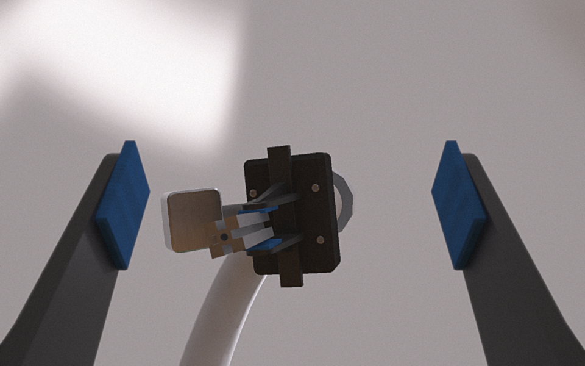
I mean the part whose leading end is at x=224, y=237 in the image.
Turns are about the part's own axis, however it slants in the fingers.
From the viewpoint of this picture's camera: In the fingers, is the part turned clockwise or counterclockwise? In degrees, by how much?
11 degrees counterclockwise
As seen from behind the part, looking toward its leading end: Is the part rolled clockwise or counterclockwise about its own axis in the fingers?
Clockwise
